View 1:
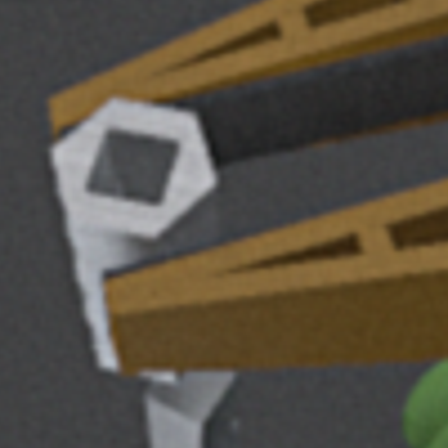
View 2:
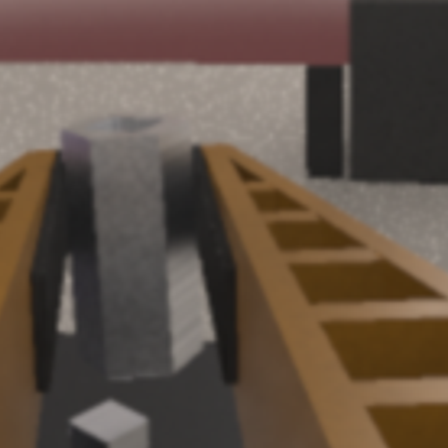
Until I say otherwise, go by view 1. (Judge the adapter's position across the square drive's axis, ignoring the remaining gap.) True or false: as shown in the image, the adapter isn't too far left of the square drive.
False
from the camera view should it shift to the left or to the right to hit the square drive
to the right
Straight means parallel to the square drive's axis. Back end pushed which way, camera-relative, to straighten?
Away from the camera.
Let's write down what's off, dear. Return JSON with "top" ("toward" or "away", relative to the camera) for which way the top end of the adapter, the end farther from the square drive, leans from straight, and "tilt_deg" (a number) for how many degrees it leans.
{"top": "toward", "tilt_deg": 2}
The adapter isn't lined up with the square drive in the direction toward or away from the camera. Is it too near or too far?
Too far
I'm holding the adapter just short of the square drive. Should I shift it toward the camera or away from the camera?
I should shift it toward the camera.
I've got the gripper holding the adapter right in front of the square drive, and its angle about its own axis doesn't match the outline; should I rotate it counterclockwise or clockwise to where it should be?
Rotate it 16° clockwise.
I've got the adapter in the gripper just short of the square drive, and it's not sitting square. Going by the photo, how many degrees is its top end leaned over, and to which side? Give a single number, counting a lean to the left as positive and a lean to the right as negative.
2°
